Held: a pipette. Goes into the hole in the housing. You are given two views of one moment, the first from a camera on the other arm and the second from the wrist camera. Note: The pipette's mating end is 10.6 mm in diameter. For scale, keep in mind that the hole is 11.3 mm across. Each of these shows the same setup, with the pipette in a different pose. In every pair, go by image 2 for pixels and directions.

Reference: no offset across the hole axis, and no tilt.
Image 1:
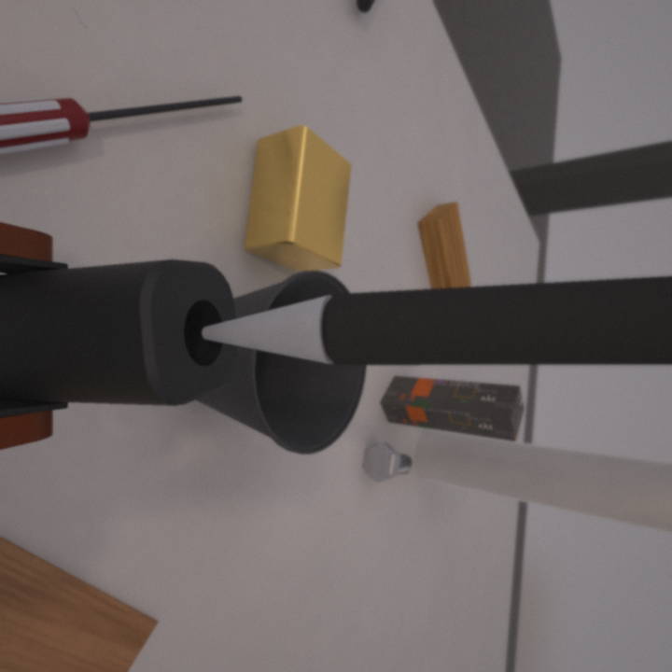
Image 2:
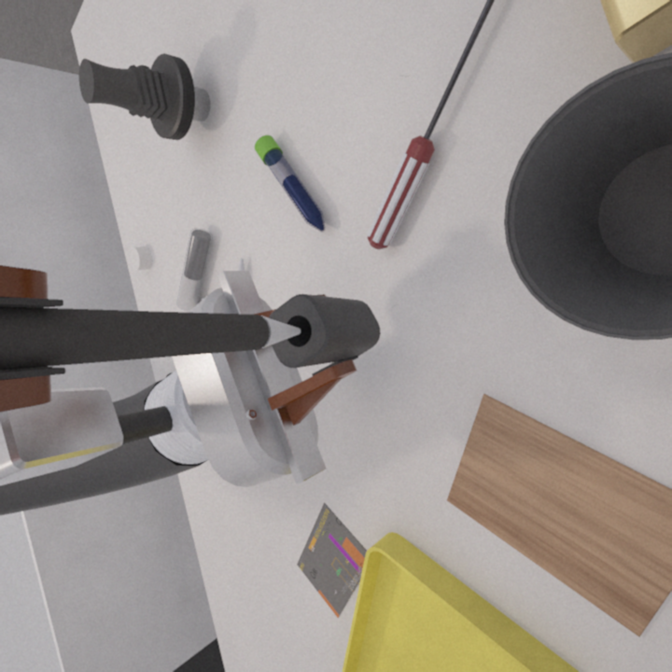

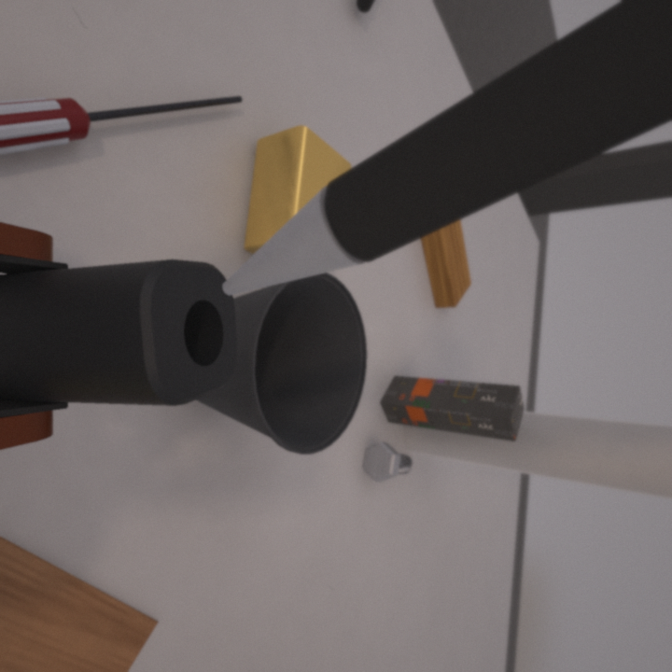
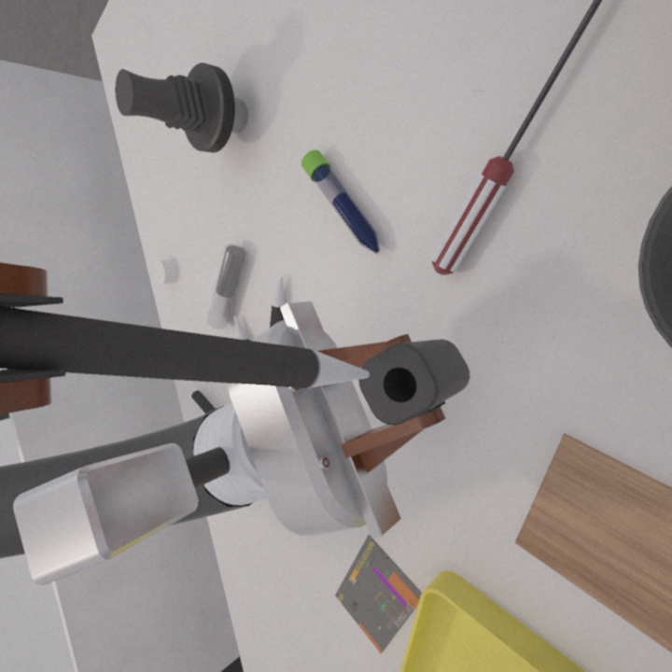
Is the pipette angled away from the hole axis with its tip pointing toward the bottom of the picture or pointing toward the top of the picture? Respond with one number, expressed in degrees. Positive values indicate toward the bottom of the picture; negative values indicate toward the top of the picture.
14
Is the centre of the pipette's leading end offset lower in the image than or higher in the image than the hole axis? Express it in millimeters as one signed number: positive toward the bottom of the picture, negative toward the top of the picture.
-5.9
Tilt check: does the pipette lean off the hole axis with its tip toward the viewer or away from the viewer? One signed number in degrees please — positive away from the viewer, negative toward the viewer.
-18
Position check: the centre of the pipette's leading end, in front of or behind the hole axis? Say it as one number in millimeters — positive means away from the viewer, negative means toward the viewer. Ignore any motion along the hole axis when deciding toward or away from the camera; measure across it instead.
6.2
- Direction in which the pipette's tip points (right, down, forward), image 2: [0.76, 0.13, 0.64]

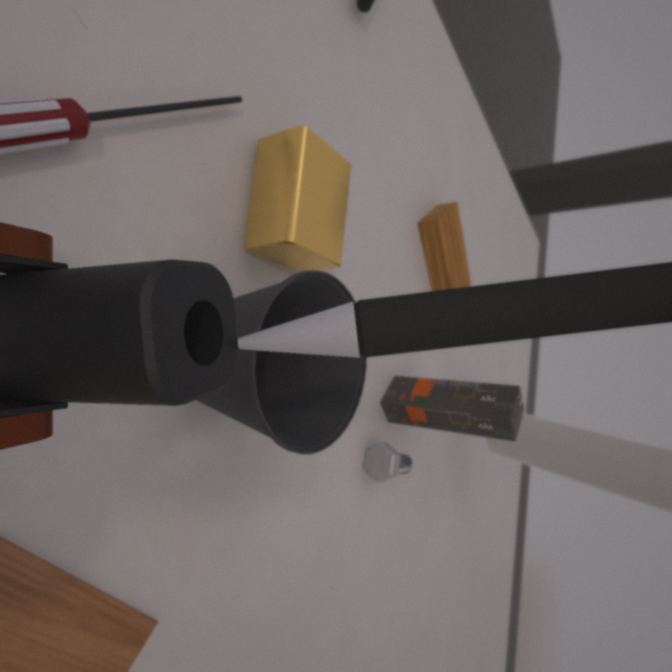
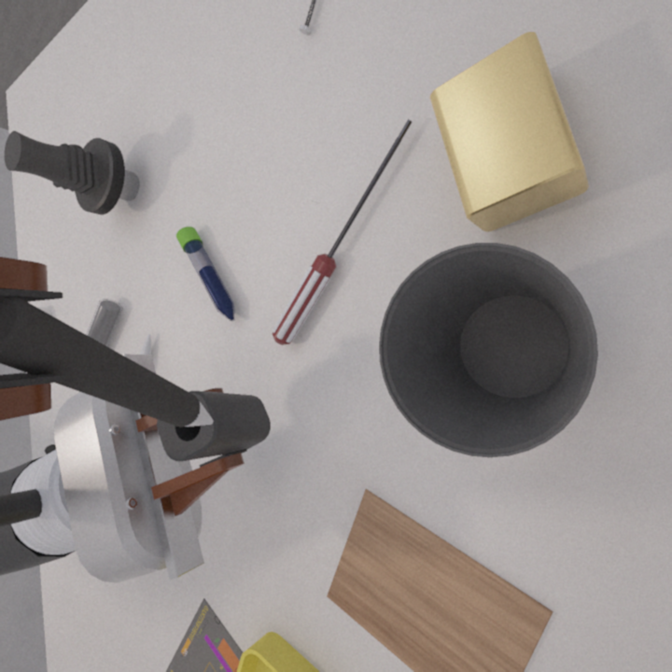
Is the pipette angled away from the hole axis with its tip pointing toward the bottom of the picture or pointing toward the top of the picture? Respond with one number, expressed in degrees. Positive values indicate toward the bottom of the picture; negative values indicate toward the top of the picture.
10
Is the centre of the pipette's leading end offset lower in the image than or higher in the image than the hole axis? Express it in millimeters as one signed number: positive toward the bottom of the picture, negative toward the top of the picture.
-1.3
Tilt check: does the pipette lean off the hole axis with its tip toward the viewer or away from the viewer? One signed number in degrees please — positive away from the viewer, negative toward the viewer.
13
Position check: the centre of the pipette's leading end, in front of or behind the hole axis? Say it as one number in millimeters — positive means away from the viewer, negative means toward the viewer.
-10.1
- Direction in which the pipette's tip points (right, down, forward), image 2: [0.10, 0.35, 0.93]

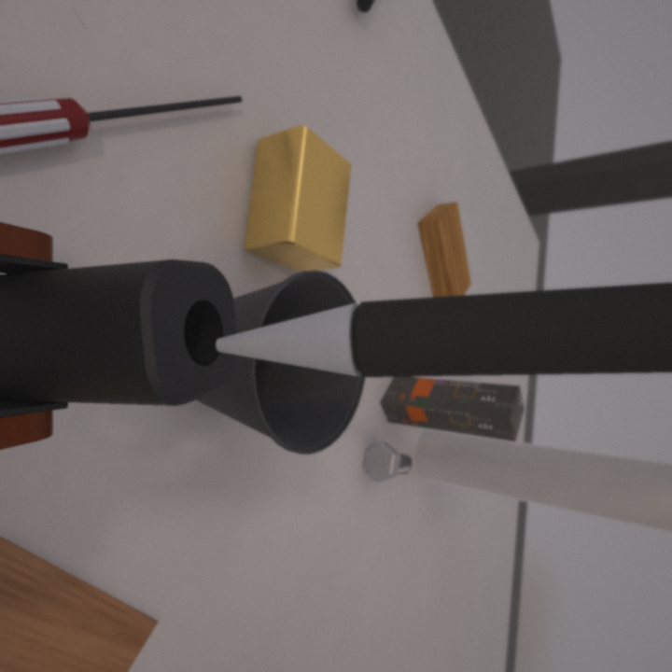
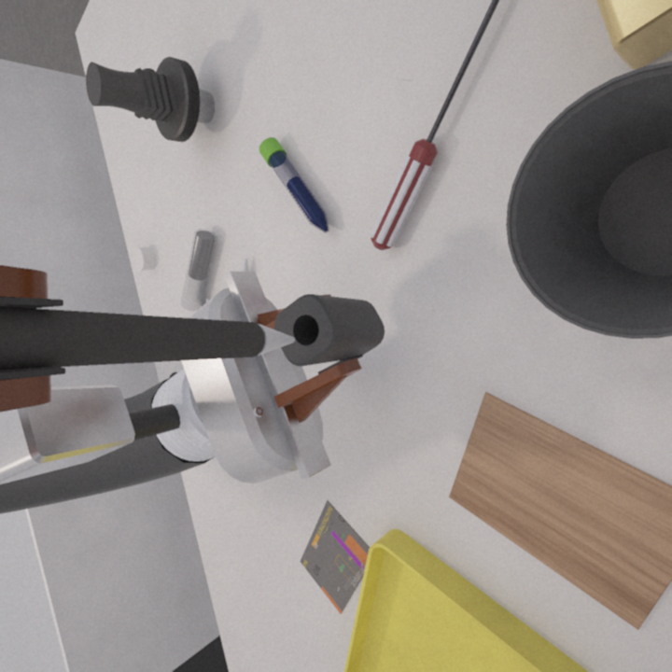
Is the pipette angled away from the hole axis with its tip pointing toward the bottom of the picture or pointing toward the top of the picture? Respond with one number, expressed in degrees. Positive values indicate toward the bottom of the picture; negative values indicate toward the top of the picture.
2
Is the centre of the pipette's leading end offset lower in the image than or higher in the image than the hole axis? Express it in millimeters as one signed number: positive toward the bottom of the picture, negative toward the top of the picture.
3.3
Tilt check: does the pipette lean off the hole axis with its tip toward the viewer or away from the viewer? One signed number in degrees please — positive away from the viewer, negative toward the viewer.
2
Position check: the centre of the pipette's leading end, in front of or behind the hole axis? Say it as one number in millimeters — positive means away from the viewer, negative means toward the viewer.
2.6
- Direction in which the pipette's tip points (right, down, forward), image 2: [0.46, 0.01, 0.89]

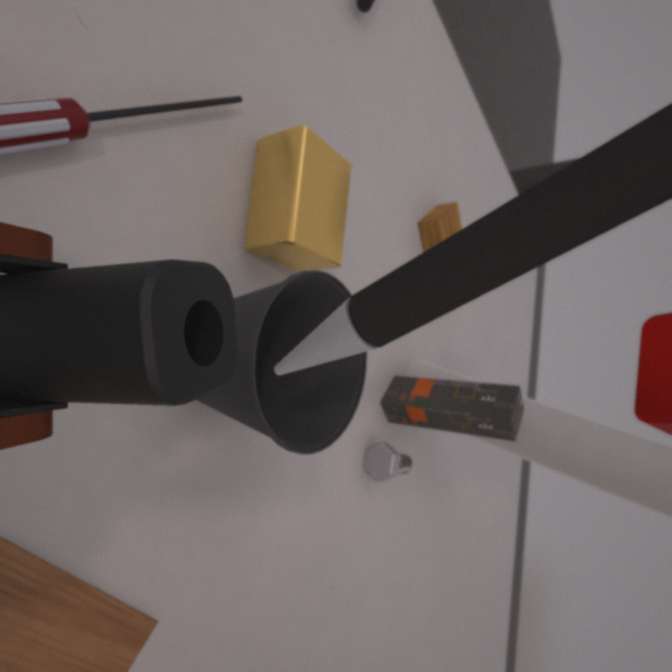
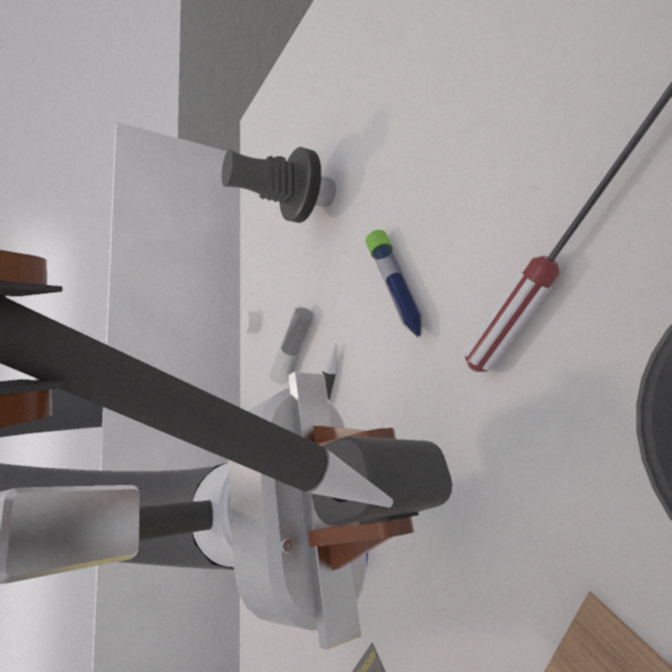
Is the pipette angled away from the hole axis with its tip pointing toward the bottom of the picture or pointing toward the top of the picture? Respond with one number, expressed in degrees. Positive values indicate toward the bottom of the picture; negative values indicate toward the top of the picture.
23
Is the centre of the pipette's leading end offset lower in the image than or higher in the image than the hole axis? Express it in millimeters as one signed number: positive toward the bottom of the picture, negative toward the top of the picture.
6.4
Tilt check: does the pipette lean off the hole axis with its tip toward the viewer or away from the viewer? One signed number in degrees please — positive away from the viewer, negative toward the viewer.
-16
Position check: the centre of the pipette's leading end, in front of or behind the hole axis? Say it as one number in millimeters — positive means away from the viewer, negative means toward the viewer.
-19.9
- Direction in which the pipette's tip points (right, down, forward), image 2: [0.81, 0.47, 0.35]

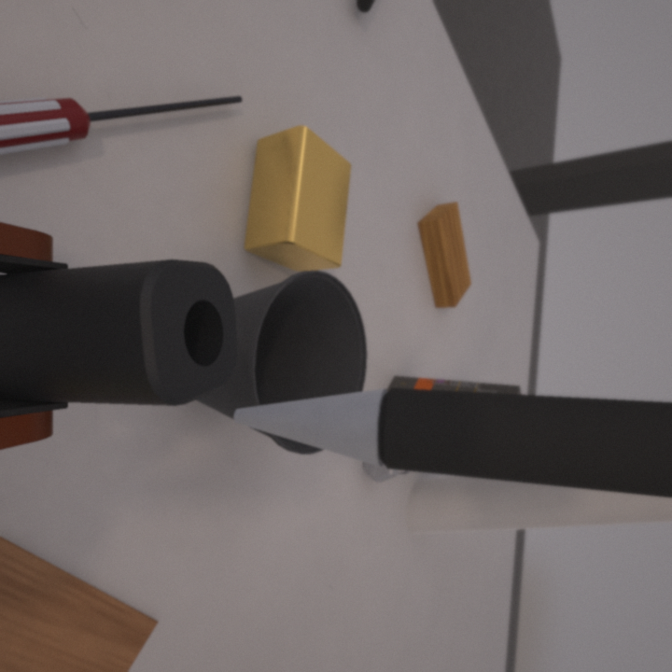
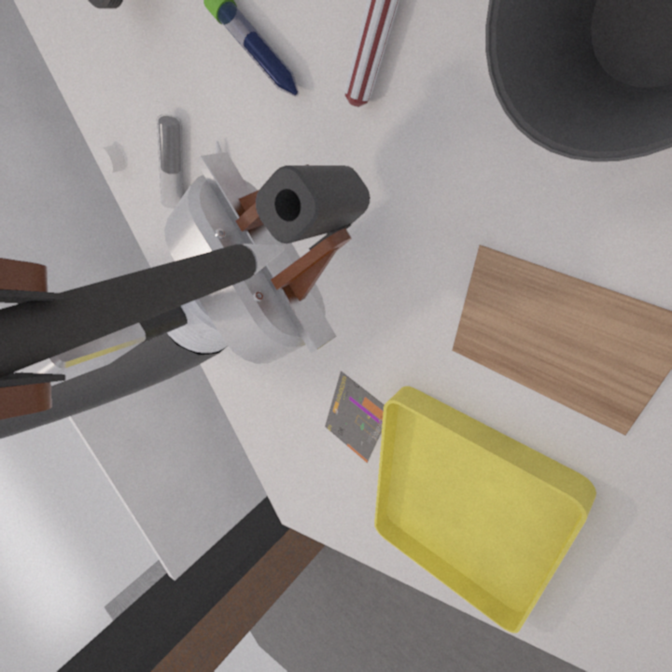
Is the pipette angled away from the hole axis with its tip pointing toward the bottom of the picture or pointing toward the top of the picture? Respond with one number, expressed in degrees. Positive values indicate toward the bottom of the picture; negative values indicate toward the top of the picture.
-1
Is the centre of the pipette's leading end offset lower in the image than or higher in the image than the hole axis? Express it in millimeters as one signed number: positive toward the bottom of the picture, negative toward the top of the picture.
13.8
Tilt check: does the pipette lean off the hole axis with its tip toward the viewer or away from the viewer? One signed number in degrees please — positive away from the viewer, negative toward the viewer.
3
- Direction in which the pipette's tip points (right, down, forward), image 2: [0.42, -0.34, 0.84]
